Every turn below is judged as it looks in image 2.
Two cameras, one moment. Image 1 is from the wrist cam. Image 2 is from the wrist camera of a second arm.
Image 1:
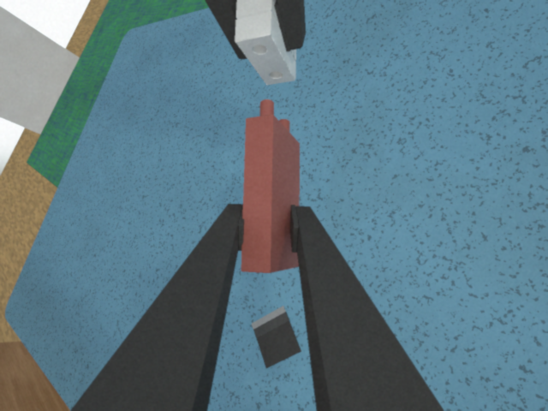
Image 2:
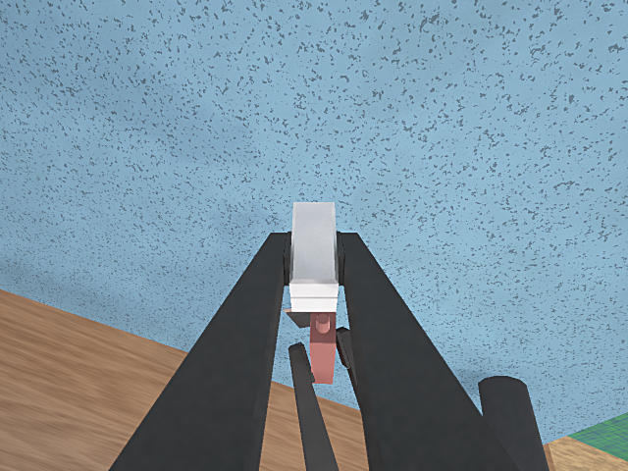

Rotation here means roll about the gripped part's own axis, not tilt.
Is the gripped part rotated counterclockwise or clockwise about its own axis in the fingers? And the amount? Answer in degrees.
Clockwise, 23 degrees
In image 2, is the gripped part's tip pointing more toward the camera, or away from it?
Toward
